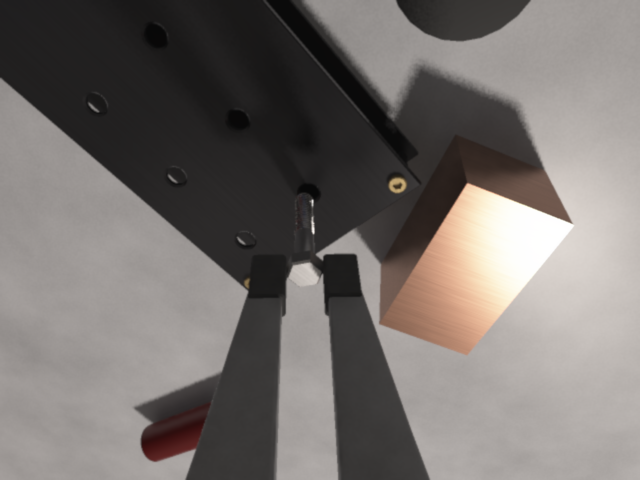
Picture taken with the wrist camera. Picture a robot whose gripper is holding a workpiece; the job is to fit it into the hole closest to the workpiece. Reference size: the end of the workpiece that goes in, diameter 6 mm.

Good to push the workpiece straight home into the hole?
No. Swing the workpiece's rear end 9° to the left, pivoting on its tip. Move the workpiece 1.1 mm to the right and 1.3 mm nearer to the camera. Then push it straight in.
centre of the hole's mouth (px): (309, 193)
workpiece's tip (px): (303, 200)
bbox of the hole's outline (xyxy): [298, 184, 319, 202]
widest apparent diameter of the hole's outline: 21 px
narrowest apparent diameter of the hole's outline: 18 px
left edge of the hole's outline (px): (299, 190)
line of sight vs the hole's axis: 31°
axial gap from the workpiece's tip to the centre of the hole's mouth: 2.9 mm
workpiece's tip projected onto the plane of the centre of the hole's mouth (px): (305, 195)
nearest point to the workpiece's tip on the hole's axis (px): (307, 197)
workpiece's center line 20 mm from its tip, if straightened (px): (294, 233)
